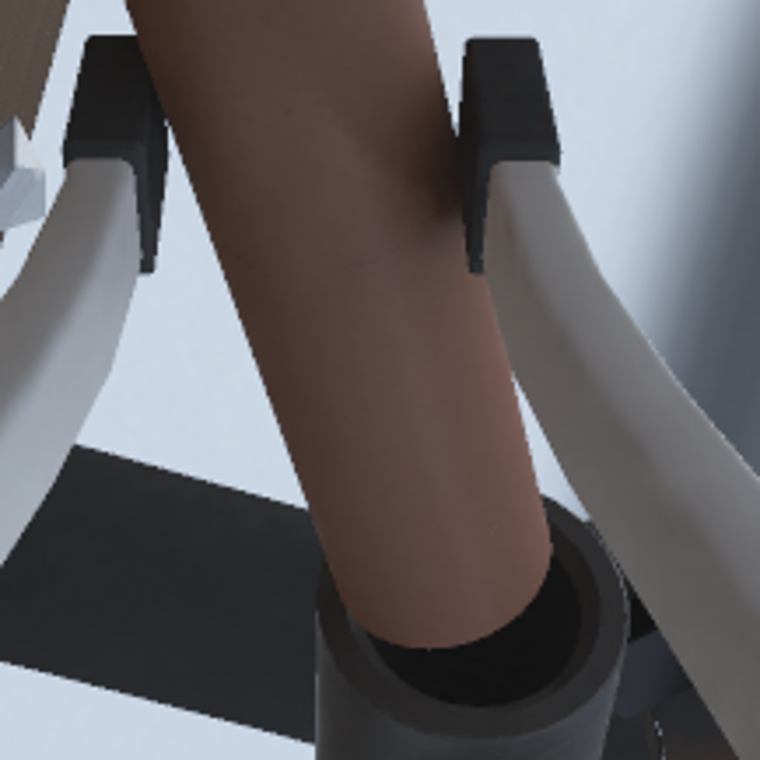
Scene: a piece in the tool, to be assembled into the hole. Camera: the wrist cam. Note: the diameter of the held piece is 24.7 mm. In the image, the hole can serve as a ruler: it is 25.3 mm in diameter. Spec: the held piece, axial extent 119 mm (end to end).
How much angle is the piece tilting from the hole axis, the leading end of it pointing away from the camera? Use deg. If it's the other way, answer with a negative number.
-2
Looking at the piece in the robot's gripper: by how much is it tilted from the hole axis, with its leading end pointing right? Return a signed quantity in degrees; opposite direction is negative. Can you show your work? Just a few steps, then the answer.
Leading end at (444, 561)
50 mm back along its center line: (341, 217)
If it were straight, that would be at (475, 229)
The difference has a component of 135.7 px left
At about 10.69 px/mm, that's 135.7 / 10.69 = 12.7 mm
Its tail end leans asin(12.7 / 50) = 15° that way, so its leading end points right
Final answer: 15
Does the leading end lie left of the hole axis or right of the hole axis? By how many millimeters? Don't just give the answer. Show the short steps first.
Leading end at (444, 561), hole at (472, 596)
Gap along the axis ≈ 5.3 mm
Pushed straight in, it lands at (441, 589)
Its miss has a component of 31.8 px left
Scale that way ≈ 8.74 px/mm
Offset = 31.8 / 8.74 = 3.6 mm
Final answer: Left, 3.6 mm
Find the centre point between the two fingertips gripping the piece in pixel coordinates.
(312, 99)
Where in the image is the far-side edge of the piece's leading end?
(453, 485)
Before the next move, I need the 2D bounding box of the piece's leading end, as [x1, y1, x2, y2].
[348, 485, 542, 645]
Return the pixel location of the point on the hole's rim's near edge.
(463, 695)
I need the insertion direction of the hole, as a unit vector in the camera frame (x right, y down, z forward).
[-0.02, 0.79, 0.61]
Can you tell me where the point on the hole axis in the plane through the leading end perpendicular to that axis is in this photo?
(476, 567)
